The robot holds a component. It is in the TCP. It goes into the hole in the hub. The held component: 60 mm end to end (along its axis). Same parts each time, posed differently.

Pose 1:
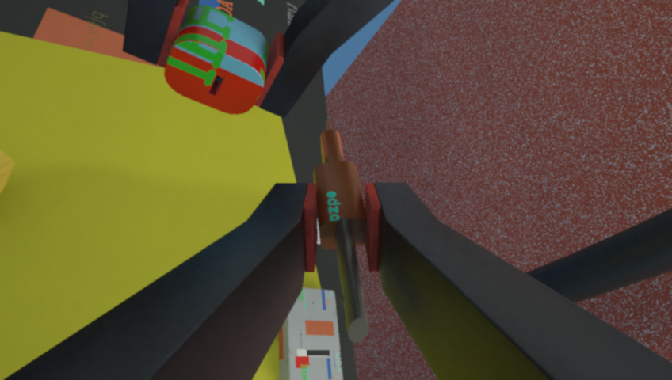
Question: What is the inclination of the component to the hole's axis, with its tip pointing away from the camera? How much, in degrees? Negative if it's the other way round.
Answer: 5
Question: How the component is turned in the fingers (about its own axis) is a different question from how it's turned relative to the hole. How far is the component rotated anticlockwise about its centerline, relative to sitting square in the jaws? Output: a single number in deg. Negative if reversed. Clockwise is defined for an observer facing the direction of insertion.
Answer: 0
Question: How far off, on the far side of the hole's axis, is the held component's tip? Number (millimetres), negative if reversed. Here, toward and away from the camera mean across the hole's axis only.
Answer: 9.2
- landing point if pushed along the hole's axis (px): (327,127)

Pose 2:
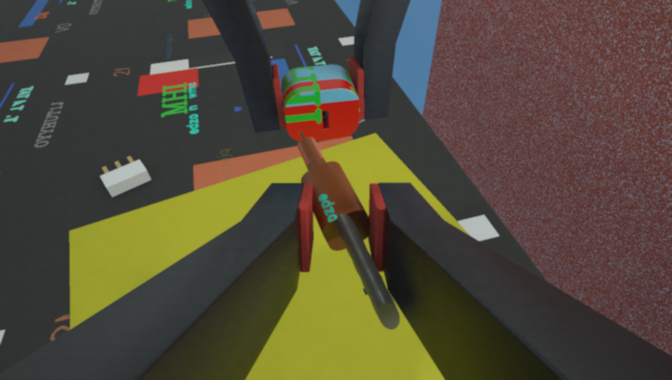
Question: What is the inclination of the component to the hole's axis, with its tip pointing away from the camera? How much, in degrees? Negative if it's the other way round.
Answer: -2
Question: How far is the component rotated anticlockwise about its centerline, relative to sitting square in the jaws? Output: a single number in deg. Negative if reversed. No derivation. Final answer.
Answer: 16
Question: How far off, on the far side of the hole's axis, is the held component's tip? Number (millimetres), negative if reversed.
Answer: -1.9
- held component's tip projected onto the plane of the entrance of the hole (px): (300,120)

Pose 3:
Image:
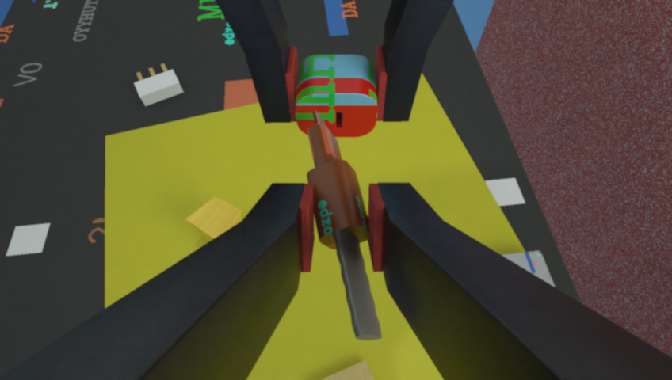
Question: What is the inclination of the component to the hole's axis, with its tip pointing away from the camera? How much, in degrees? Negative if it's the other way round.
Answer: -3
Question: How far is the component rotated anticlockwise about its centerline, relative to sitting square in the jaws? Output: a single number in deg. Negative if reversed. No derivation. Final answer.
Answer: 23
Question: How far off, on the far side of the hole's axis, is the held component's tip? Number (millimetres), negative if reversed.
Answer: -4.6
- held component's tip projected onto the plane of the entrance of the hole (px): (318,109)

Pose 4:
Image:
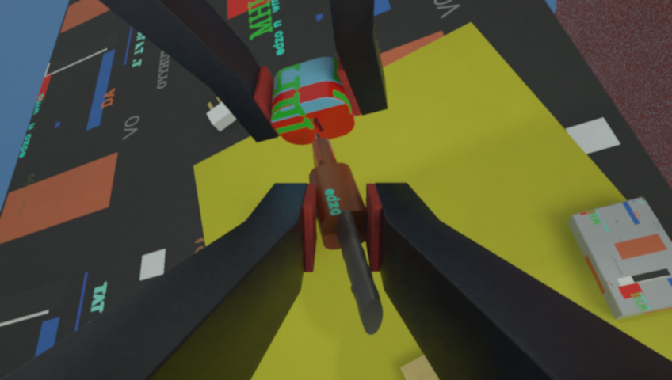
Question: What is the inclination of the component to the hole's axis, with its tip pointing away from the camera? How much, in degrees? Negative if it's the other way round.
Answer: 19
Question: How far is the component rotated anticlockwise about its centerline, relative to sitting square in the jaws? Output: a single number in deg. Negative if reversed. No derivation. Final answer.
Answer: 2
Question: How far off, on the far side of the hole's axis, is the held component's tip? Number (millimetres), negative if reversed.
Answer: 2.5
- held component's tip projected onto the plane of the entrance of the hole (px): (317,130)

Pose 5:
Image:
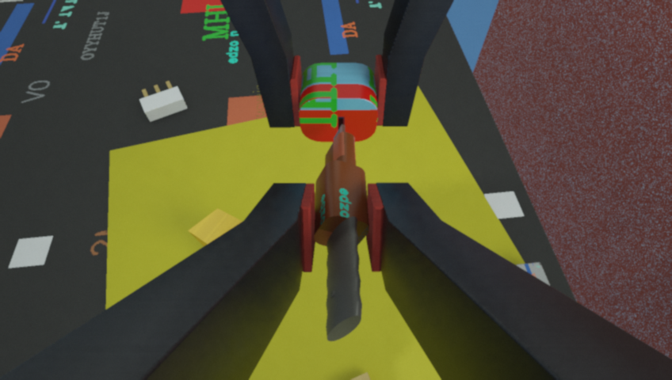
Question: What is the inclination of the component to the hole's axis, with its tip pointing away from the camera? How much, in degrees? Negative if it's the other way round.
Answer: 8
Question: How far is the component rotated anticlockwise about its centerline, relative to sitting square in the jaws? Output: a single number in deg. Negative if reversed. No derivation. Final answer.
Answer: -24
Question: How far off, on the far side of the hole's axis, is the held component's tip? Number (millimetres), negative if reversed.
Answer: -1.9
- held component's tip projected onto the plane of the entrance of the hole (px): (339,120)
